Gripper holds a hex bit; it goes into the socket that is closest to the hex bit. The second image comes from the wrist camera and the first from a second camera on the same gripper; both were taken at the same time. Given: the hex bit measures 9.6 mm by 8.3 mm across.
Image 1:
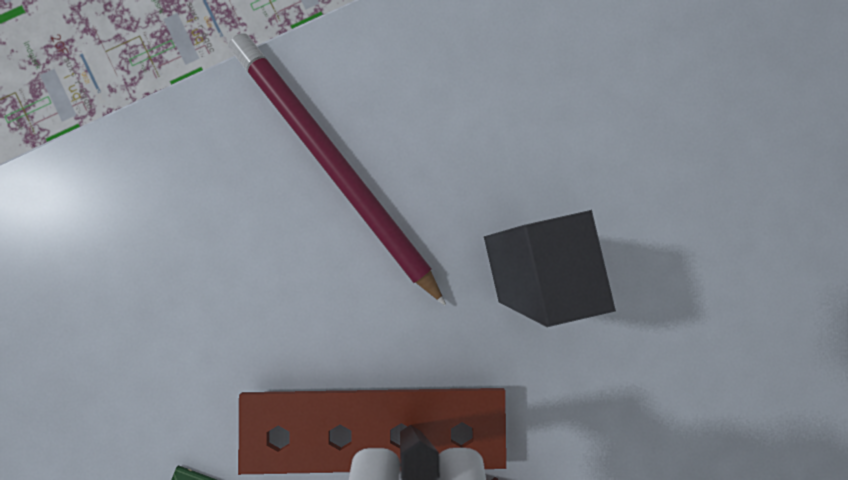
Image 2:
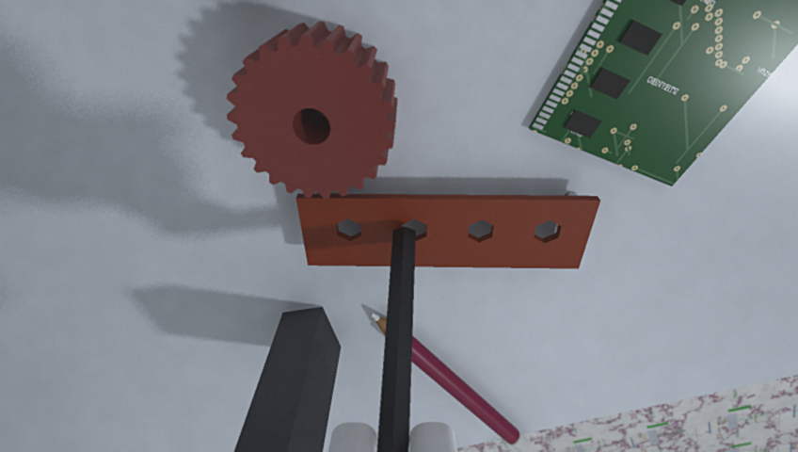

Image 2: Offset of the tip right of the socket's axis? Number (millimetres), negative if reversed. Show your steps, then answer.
Tip at [404, 232], socket at [414, 230]
Gap along the axis ≈ 1.5 mm
Pushed straight in, it lands at [404, 230]
Its miss has a component of 9.9 px left
Scale that way ≈ 2.72 px/mm
Offset = 9.9 / 2.72 = 3.6 mm
Final answer: -3.6
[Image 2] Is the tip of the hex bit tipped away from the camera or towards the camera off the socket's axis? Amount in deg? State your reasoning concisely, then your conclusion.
Tip at [404, 232]
50 mm back along its center line: [397, 372]
If it were straight, that would be at [401, 343]
The difference has a component of 36.6 px away from the camera
At about 2.29 px/mm, that's 36.6 / 2.29 = 16.0 mm
Its rear end leans asin(16.0 / 50) = 19° that way, so its tip points towards the camera
Final answer: 19° towards
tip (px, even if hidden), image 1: [410, 437]
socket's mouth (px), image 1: [401, 436]
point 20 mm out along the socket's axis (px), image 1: [399, 459]
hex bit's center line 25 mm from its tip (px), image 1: [412, 442]
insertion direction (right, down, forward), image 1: [-0.03, 0.04, 1.00]
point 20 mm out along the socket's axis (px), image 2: [414, 266]
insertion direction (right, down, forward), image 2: [0.03, -0.57, 0.82]
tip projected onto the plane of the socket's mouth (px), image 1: [410, 436]
